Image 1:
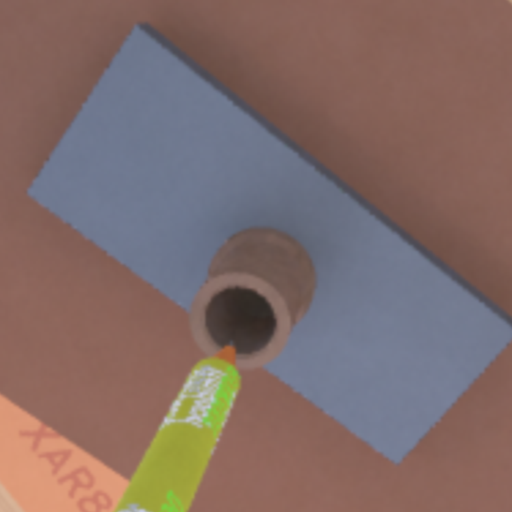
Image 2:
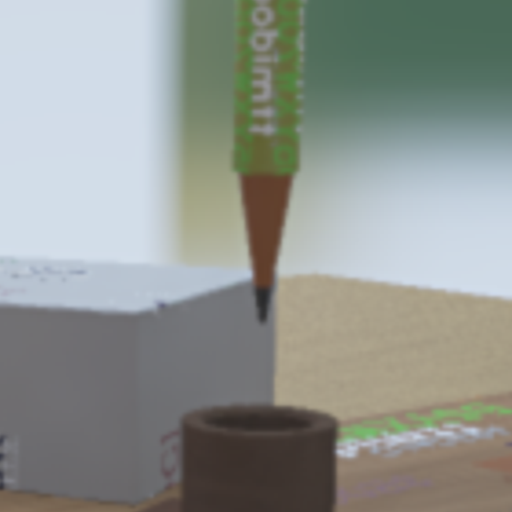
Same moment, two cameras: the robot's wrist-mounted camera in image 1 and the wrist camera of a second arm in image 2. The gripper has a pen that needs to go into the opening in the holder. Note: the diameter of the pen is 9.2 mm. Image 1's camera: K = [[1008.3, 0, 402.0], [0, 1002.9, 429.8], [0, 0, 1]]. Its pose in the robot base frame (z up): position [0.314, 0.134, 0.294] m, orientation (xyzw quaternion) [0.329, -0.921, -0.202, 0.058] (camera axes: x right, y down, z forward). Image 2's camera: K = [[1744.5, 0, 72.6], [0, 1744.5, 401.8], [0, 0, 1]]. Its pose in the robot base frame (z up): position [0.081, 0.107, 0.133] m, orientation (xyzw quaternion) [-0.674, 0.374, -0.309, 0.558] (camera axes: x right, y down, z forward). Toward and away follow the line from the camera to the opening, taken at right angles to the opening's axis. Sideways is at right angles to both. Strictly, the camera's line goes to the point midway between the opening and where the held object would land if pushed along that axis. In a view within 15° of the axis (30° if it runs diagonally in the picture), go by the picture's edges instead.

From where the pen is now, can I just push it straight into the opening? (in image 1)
Yes. It's lined up and straight, so guide it straight in.
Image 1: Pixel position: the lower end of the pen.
(233, 343)
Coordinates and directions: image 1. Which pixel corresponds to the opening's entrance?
(239, 322)
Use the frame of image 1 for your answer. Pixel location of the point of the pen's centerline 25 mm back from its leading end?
(211, 388)
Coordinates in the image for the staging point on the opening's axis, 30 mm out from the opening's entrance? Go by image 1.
(212, 370)
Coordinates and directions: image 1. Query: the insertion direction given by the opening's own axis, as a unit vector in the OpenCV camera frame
[0.03, -0.41, 0.91]
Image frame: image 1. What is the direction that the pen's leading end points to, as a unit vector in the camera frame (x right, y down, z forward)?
[0.01, -0.41, 0.91]
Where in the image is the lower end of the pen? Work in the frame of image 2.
(262, 322)
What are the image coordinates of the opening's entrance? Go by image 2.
(259, 419)
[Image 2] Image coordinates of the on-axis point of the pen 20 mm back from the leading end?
(265, 179)
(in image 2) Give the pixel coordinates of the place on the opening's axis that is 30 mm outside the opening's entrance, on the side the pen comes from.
(263, 207)
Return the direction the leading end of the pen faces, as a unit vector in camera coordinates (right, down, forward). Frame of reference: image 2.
[0.00, 0.98, 0.20]
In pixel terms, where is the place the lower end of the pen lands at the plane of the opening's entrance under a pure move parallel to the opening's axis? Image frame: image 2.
(260, 420)
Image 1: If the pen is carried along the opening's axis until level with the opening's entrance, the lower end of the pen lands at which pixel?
(244, 322)
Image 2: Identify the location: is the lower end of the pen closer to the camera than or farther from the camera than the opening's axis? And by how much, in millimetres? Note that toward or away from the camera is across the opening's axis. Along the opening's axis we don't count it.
1 mm closer
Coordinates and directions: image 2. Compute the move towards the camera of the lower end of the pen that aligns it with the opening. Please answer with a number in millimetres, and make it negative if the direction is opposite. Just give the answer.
-1
